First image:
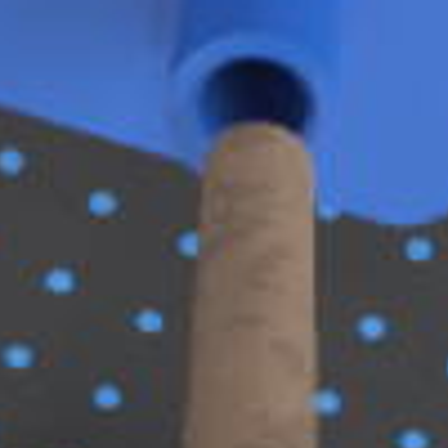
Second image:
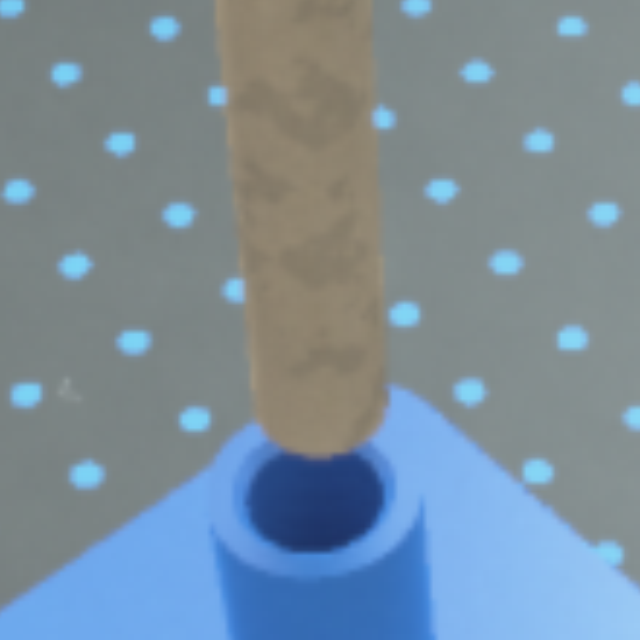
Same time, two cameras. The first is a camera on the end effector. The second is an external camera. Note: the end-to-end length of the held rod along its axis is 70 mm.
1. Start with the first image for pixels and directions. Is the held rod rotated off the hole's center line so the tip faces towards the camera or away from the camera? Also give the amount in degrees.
1° towards
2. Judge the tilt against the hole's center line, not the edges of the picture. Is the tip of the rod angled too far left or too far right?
Too far left
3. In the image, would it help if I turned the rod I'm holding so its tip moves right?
Yes
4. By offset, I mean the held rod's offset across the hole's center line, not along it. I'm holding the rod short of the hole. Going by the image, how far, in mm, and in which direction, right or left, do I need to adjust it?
0.9 mm, left
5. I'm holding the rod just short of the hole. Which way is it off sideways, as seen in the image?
Right.
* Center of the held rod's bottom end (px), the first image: (257, 171)
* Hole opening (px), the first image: (252, 113)
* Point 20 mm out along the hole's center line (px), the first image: (240, 232)
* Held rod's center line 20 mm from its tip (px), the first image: (254, 306)
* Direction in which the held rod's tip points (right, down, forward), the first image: [0.02, -0.41, 0.91]
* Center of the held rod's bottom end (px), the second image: (321, 403)
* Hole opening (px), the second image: (314, 490)
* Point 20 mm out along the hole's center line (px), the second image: (288, 291)
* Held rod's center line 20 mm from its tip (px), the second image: (305, 186)
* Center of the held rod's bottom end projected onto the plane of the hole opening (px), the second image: (331, 486)
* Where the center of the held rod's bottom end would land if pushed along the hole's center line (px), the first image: (262, 122)
